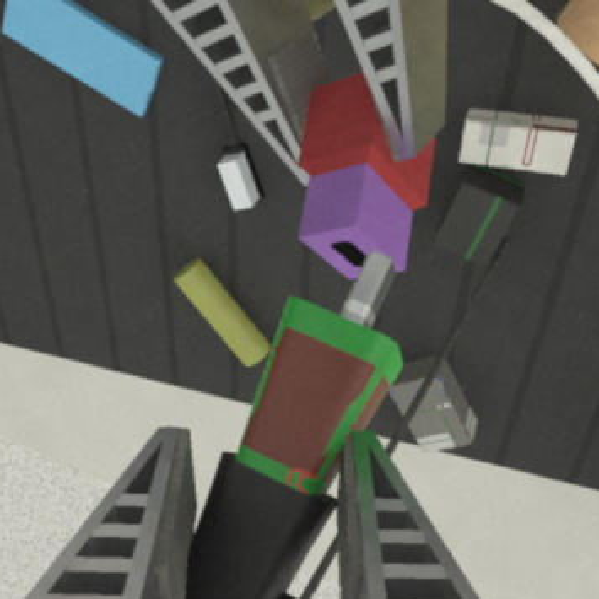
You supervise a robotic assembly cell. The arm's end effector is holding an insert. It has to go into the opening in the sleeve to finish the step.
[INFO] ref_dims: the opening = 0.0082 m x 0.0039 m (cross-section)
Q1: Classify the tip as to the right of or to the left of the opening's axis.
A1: right
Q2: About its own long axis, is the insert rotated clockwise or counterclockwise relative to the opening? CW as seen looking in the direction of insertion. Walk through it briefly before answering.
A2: Across its tip, its midline runs from [371, 257] to [394, 266]
Matched to the opening, that would run from [373, 259] to [393, 264]
So it's rolled about 29° clockwise
So: clockwise
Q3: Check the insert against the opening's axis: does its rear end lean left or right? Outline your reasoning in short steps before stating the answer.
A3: Tip at [383, 262]
30 mm back along its center line: [277, 487]
If it were straight, that would be at [347, 507]
The difference has a component of 73.4 px left
At about 8.7 px/mm, that's 73.4 / 8.7 = 8.4 mm
Its rear end leans asin(8.4 / 30) = 16° that way, so its tip points right
So: left
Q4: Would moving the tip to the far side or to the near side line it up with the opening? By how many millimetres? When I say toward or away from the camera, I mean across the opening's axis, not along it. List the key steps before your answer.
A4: Tip at [383, 262], opening at [352, 254]
Gap along the axis ≈ 13.0 mm
Pushed straight in, it lands at [396, 168]
Its miss has a component of 89.9 px to the near side
Scale that way ≈ 3.68 px/mm
Offset = 89.9 / 3.68 = 24.4 mm
So: far side, 24.4 mm
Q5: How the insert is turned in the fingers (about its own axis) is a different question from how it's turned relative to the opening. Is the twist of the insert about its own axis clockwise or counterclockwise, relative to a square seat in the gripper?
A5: counterclockwise
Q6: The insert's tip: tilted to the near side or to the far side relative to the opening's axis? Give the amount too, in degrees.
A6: near side, 14°
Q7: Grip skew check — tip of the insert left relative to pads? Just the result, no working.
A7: no
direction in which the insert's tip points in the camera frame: [0.42, -0.91, 0.00]
